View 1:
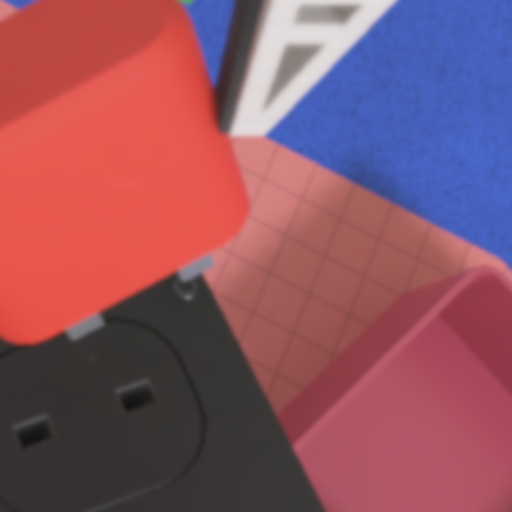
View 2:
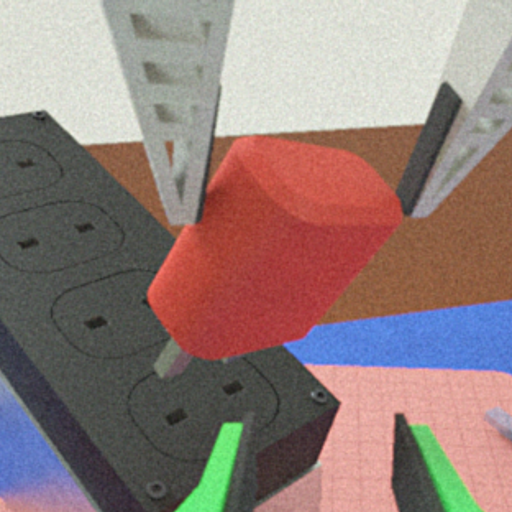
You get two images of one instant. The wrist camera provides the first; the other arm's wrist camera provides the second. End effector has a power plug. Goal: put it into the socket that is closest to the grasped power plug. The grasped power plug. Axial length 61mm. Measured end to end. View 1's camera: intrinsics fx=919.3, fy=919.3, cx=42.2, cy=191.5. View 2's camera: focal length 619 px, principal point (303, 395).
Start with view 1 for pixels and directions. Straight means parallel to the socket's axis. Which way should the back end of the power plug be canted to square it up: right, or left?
It should be canted right.

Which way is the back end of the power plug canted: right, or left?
It's canted left.

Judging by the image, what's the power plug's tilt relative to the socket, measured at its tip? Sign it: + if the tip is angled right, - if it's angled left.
22°

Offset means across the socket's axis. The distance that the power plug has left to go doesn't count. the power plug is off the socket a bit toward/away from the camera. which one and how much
away, 12.3 mm

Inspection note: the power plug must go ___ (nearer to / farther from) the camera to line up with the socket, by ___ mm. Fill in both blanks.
Nearer to, 12.3 mm

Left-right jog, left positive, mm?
5.4 mm

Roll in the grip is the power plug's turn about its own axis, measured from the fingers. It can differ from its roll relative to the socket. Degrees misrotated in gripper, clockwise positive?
-20°
